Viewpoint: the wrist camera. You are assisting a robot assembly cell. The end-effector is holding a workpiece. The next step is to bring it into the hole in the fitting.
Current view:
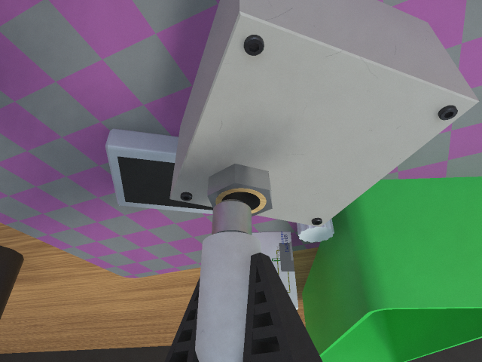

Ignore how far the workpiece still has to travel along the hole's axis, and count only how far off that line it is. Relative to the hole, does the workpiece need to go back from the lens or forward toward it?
Back from the lens, 2.0 mm.
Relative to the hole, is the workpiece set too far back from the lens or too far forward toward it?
Too far forward toward the lens, 2.0 mm.
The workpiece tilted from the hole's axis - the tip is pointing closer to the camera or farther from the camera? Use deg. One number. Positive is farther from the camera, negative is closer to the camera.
0.0
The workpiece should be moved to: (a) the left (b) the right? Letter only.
b
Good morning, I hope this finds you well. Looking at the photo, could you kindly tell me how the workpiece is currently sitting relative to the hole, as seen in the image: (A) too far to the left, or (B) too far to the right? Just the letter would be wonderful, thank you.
A
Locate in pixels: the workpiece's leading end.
(232, 206)
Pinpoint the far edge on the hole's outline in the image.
(240, 212)
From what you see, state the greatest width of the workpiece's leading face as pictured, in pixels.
27
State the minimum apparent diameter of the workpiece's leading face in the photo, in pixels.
14
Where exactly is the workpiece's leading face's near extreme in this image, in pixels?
(232, 199)
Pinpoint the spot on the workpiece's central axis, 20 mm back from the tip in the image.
(231, 263)
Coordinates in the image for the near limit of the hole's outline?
(241, 191)
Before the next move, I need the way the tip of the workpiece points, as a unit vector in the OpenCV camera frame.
[0.00, -0.81, 0.58]
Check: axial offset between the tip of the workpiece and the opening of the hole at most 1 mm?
no
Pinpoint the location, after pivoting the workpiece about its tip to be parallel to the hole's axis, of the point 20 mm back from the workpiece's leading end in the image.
(231, 263)
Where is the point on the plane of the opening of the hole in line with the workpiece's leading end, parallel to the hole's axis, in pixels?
(232, 199)
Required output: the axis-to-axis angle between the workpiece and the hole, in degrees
0.0
